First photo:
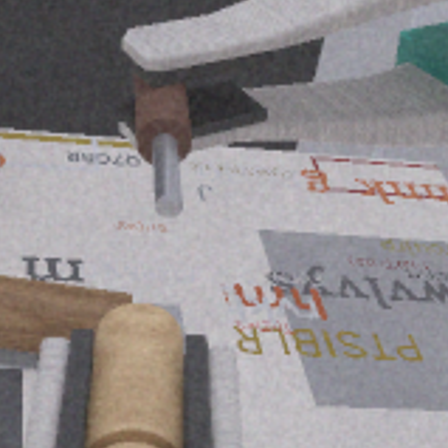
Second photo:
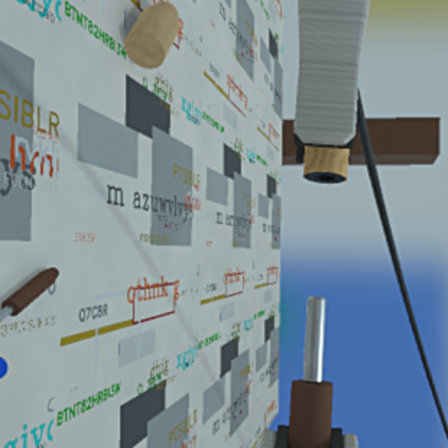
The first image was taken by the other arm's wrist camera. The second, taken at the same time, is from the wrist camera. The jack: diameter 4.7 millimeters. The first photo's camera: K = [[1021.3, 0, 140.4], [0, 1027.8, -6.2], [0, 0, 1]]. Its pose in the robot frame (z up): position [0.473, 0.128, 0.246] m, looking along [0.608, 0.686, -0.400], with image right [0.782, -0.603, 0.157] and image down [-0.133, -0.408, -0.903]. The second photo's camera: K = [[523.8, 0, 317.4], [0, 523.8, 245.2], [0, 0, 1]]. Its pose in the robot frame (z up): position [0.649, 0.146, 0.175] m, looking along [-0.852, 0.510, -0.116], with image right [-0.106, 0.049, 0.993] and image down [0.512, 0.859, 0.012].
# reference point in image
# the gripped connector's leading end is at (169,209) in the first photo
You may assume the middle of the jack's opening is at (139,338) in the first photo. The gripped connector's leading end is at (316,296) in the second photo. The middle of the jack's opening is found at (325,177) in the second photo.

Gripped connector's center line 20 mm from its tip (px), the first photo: (163,136)
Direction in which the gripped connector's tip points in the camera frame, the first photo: [0.02, 0.38, -0.92]
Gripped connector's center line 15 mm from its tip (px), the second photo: (313,368)
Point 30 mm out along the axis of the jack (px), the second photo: (315,310)
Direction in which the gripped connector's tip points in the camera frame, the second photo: [0.05, -0.99, 0.10]
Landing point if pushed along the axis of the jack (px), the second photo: (325,173)
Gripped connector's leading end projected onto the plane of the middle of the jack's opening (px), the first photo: (168,340)

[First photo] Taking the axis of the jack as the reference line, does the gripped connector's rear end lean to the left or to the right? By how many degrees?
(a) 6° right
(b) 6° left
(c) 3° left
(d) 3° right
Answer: c

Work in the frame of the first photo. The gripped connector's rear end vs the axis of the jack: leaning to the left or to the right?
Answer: Left

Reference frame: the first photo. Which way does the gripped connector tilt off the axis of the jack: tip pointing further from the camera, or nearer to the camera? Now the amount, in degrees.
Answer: 1° further

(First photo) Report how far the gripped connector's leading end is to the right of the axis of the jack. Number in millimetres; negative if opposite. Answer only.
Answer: 3

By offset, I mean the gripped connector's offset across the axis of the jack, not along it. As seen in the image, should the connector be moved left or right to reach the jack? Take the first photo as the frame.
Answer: Left
